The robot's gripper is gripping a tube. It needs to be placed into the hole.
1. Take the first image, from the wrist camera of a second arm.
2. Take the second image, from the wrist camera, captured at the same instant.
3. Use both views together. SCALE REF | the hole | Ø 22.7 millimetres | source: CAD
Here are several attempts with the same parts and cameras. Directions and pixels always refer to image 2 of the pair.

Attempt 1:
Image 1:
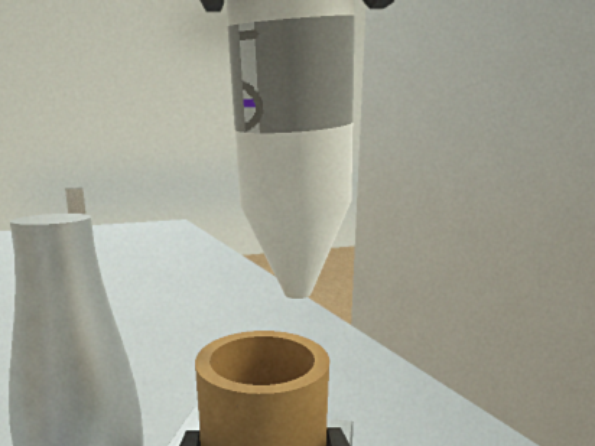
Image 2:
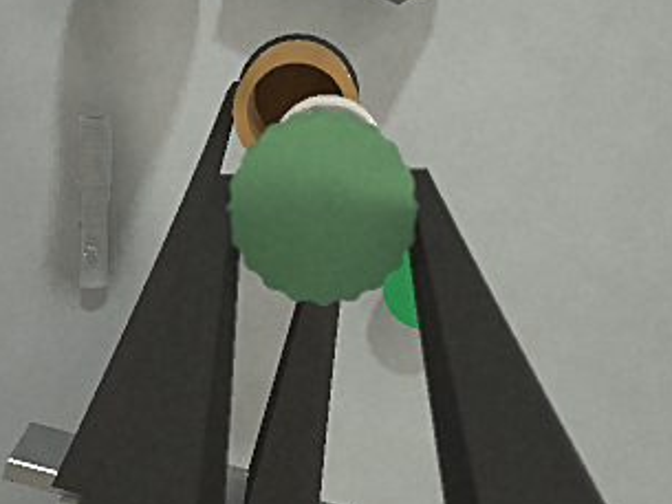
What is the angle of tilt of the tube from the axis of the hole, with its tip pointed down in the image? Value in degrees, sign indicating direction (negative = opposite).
1

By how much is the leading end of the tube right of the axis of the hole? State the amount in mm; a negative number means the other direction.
7.0
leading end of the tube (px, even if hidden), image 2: [329, 134]
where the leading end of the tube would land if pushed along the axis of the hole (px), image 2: [327, 123]
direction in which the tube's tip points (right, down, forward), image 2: [0.06, -0.06, 1.00]

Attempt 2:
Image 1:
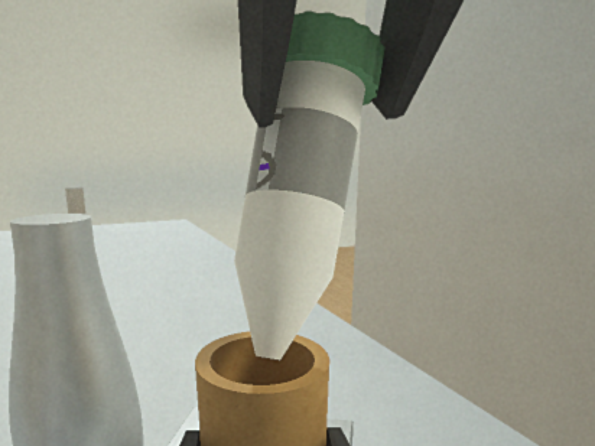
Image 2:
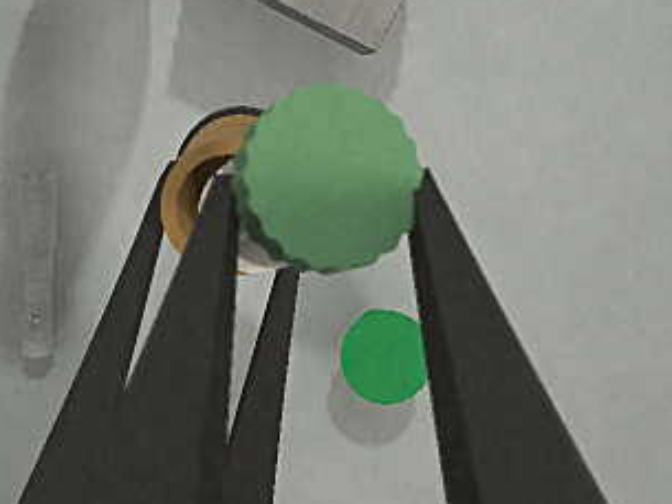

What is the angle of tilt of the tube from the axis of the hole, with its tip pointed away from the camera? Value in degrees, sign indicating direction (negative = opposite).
27

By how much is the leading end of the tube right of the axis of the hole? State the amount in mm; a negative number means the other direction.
1.3
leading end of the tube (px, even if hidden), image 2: [231, 225]
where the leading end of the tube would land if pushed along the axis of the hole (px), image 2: [232, 223]
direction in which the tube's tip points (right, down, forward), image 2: [-0.28, 0.30, 0.91]
